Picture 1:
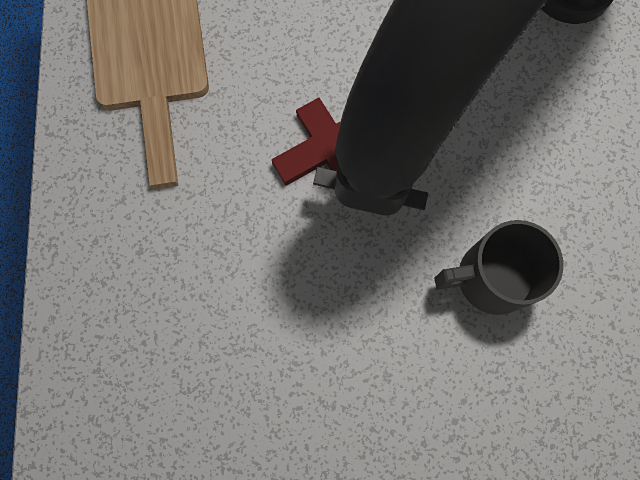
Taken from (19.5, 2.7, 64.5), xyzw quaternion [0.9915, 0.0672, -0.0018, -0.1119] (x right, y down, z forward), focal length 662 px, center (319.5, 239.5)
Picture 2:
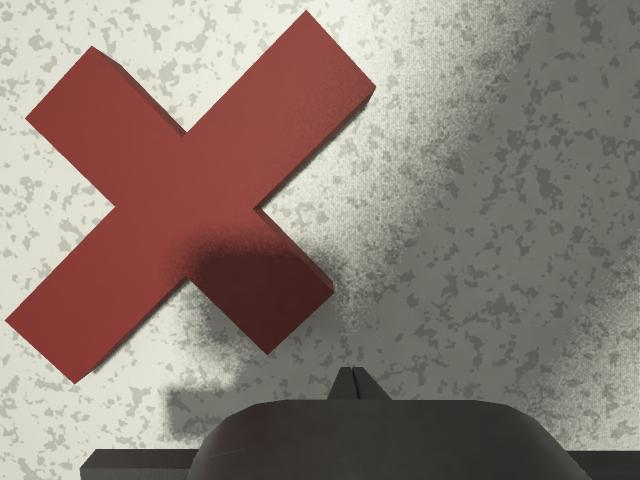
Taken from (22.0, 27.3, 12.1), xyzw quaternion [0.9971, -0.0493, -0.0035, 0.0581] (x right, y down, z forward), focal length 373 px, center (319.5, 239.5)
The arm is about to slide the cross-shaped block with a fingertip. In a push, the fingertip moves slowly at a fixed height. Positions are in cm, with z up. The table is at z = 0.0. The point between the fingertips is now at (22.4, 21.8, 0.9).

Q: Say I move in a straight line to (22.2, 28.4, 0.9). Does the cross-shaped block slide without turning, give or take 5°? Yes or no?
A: No
